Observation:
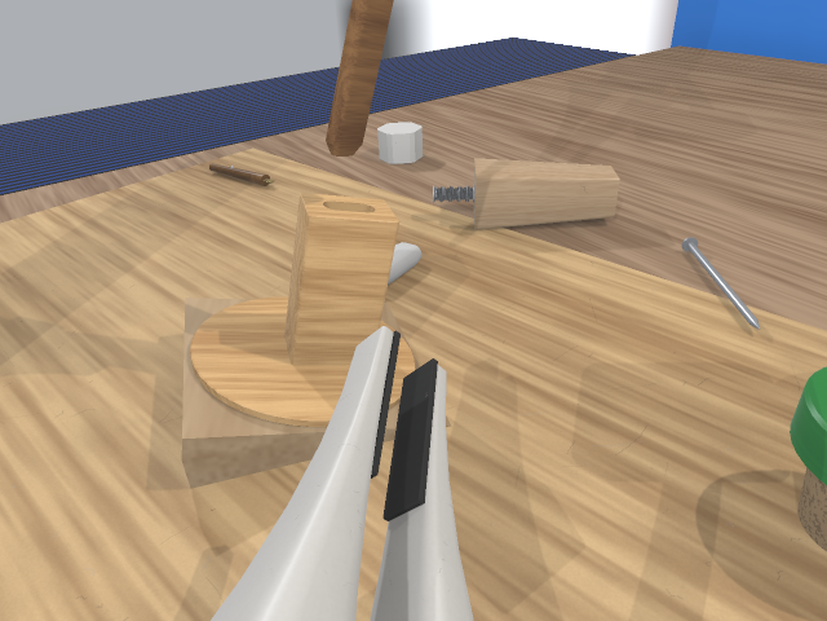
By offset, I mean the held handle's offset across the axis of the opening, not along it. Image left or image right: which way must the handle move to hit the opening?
Image right
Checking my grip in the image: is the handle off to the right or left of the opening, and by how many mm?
Left, 4.8 mm
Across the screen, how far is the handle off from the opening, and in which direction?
4.8 mm to the left
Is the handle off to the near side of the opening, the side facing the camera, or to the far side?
near
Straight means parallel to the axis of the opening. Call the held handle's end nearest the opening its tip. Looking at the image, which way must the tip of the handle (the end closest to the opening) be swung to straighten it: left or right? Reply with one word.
right
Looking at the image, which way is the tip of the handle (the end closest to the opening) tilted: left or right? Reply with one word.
left
